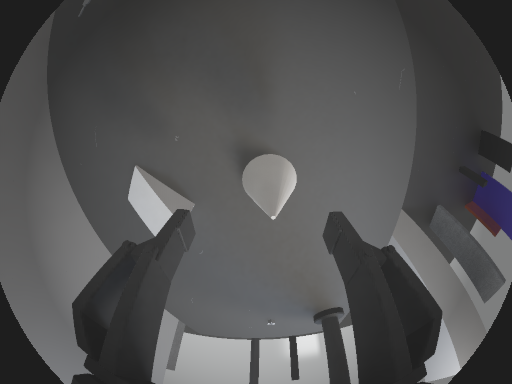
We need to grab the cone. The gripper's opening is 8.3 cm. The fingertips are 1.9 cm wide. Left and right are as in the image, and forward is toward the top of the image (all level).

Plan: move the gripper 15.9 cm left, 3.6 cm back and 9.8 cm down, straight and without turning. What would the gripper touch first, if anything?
The cone

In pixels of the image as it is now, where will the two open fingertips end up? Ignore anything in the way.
(128, 193) and (171, 194)

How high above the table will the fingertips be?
-1.5 cm

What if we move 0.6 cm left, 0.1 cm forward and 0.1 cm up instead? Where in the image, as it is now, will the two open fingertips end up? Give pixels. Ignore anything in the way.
(183, 221) and (316, 224)

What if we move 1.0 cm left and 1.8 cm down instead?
(188, 206) and (304, 208)

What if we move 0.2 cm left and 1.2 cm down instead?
(196, 210) and (317, 212)

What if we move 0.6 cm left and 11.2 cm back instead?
(214, 300) and (291, 302)

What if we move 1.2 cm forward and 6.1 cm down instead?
(214, 168) and (306, 170)

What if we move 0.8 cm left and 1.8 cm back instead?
(188, 241) and (307, 245)

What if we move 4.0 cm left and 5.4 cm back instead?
(167, 266) and (260, 275)

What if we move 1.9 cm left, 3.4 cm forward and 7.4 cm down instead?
(196, 143) and (284, 142)
